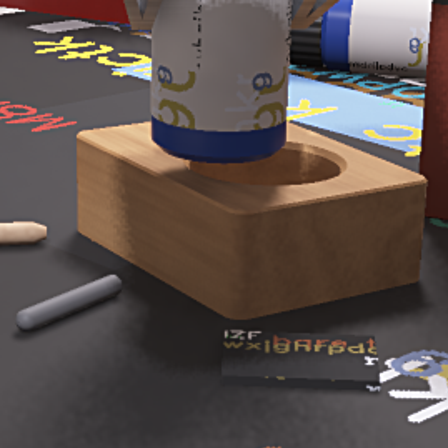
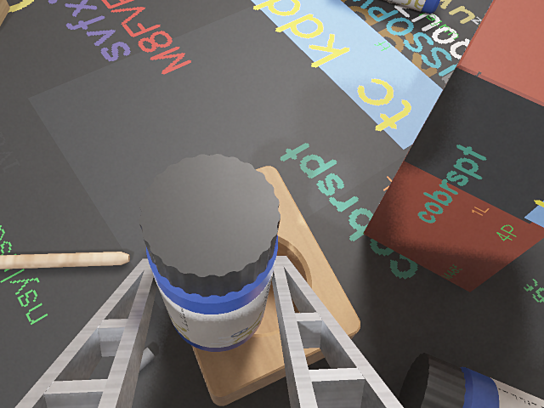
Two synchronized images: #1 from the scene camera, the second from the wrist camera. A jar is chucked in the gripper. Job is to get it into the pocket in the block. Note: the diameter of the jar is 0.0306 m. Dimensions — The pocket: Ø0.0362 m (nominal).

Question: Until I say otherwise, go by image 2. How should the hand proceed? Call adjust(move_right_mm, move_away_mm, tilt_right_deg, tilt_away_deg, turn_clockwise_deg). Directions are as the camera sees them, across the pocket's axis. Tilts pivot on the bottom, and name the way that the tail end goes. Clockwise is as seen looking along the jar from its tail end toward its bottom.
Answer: adjust(12.9, 11.1, 0, 0, 0)
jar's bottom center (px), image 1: (218, 147)
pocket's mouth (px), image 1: (265, 161)
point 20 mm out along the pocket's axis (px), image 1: (268, 77)
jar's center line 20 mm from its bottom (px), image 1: (220, 59)
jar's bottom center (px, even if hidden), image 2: (218, 305)
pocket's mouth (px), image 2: (257, 281)
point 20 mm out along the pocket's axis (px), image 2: (260, 259)
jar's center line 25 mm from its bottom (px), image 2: (215, 277)
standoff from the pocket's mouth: 6.6 mm
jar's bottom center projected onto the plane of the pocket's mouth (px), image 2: (218, 311)
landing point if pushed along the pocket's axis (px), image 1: (217, 175)
